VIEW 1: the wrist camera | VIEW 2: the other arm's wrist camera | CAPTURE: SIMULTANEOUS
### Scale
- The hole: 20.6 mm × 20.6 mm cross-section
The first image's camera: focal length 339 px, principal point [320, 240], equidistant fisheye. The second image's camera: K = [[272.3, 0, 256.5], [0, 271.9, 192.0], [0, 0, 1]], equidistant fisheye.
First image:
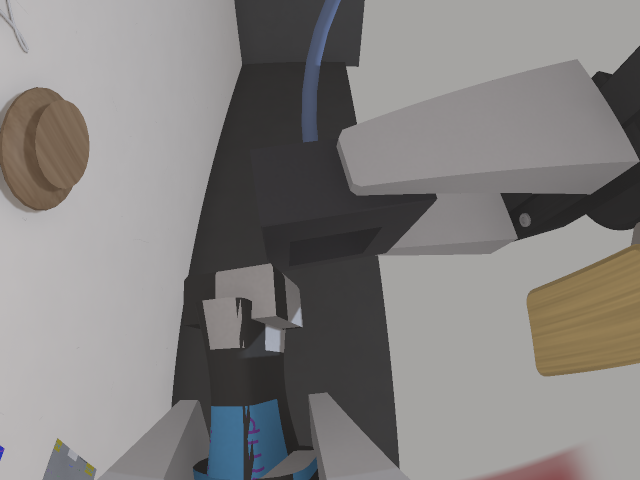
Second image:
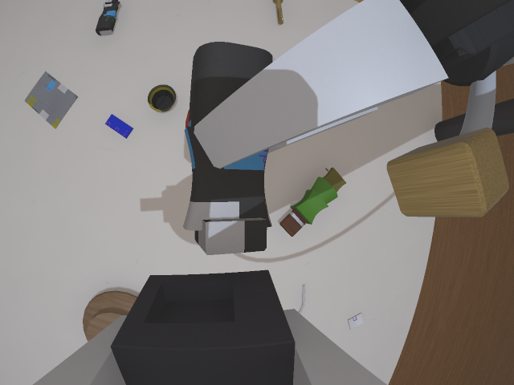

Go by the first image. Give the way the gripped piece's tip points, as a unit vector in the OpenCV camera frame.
[-0.10, -0.92, 0.37]

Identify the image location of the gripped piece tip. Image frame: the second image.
[228, 246]

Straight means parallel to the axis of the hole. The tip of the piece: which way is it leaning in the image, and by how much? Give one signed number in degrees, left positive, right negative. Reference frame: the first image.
-6°

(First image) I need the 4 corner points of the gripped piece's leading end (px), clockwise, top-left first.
[187, 276], [271, 263], [296, 285], [226, 295]

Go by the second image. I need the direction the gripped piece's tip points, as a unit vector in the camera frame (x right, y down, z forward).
[-0.02, 1.00, 0.04]

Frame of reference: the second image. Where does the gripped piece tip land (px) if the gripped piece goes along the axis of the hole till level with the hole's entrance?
[229, 265]

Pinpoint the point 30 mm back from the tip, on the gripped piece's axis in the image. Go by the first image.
[256, 431]

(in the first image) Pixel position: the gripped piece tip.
[245, 281]

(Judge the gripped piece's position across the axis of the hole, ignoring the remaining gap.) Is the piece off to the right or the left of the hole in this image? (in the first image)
The left

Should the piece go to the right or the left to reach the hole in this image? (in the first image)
The right

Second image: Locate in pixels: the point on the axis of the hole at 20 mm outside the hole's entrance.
[183, 224]

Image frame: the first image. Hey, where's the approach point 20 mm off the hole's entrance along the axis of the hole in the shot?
[349, 329]

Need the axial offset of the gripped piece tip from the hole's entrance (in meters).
0.0066 m

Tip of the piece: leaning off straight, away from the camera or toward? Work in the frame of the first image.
Away

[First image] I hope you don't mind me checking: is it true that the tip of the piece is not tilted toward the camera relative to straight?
Yes

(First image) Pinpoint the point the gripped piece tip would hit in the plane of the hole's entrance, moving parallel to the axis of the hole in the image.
[240, 251]

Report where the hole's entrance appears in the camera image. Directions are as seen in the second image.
[192, 299]

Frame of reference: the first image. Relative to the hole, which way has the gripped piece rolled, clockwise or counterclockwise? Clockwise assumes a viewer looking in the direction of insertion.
Counterclockwise

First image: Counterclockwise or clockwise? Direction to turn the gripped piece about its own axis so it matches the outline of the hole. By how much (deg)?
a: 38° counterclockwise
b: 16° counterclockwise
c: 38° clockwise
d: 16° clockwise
d

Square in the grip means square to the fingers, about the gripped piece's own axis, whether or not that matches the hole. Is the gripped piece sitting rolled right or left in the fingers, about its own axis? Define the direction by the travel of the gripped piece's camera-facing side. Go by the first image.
Left

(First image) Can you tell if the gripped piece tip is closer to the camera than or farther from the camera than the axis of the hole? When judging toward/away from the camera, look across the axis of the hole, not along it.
Closer

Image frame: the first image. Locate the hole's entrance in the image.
[331, 248]

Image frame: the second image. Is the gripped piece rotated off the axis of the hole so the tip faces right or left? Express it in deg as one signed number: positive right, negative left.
-4

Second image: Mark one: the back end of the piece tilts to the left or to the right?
right
